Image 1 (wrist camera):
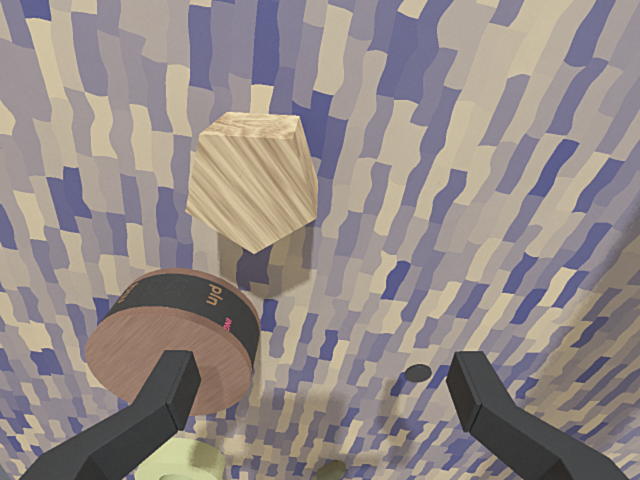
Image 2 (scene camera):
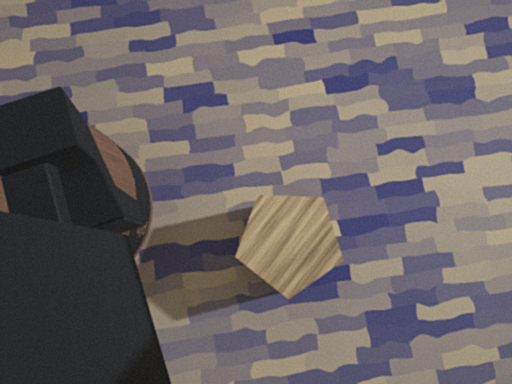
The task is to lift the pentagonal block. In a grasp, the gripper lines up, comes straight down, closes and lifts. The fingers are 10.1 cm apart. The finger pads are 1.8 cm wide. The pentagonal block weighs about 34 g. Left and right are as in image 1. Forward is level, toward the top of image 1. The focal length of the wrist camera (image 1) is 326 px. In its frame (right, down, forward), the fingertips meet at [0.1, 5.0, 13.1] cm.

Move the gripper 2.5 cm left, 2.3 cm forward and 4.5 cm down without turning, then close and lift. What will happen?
The fingers miss it, and close on air.

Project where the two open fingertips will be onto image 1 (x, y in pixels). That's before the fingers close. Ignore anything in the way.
[166, 255] and [376, 255]

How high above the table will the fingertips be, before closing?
1.5 cm

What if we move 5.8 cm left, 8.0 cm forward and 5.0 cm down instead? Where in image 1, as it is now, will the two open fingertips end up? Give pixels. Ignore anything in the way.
[54, 129] and [305, 128]

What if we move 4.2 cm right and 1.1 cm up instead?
[301, 390] and [573, 391]

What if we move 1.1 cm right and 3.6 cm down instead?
[243, 302] and [448, 303]
